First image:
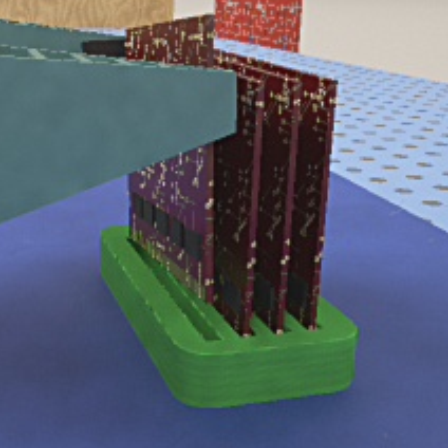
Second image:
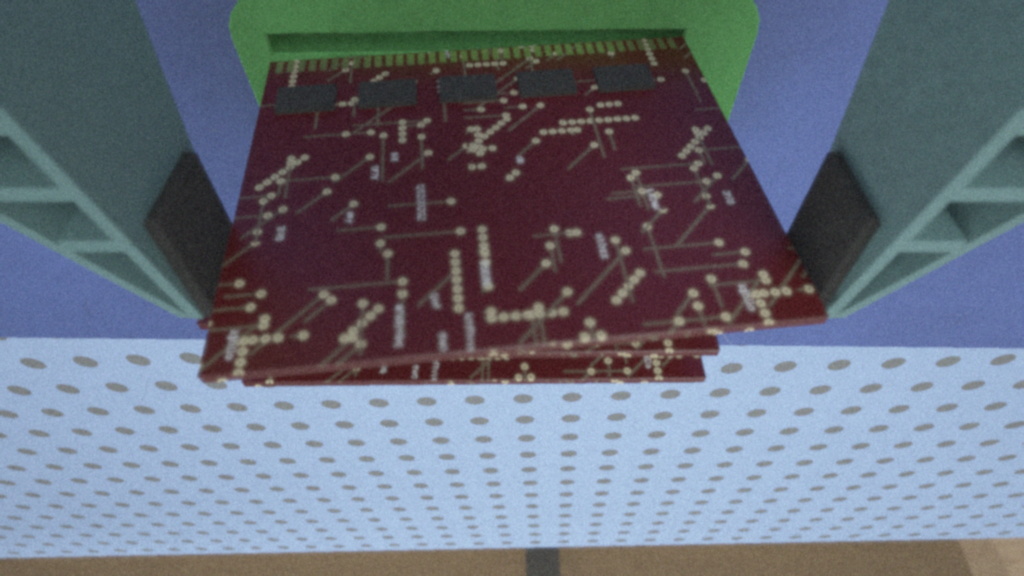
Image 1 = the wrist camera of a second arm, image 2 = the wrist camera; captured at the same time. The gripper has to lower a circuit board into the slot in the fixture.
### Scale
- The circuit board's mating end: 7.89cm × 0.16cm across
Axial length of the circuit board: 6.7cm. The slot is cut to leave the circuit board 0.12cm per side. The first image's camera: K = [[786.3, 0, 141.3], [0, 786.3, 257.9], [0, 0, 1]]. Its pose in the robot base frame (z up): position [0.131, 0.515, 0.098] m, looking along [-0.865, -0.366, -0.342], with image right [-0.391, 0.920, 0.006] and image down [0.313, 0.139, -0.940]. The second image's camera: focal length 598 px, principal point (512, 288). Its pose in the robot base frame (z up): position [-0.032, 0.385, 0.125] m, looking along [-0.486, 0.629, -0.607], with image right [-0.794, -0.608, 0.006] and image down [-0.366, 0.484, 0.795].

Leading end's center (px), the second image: (481, 52)
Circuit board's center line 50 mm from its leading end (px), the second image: (509, 248)
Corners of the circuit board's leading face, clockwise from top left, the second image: (279, 60), (674, 36), (672, 44), (282, 68)
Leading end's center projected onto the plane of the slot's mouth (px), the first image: (163, 278)
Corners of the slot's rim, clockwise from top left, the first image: (126, 237), (137, 236), (222, 338), (206, 340)

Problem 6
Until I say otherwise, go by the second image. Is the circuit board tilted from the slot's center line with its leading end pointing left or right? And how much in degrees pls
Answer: Left, 6.0°
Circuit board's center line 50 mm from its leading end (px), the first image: (162, 87)
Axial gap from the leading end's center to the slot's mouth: 4 mm
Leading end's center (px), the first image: (163, 264)
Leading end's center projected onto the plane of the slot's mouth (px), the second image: (482, 39)
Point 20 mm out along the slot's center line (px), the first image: (167, 213)

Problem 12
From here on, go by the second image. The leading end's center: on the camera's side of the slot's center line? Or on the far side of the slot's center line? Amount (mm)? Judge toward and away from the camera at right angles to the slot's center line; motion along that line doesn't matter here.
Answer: Camera's side, 1 mm
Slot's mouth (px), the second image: (475, 42)
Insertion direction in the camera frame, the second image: [-0.01, -0.79, 0.61]
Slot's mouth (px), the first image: (166, 279)

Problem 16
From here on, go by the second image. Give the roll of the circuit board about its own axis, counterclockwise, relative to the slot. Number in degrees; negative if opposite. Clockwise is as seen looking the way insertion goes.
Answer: -0.5

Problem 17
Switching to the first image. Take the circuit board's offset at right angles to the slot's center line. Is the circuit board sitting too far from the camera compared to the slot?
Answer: Yes

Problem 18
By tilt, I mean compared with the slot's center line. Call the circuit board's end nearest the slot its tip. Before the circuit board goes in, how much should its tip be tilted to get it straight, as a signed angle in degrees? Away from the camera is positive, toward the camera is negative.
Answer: +5.9°

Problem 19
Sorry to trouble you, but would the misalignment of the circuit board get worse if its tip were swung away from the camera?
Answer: No
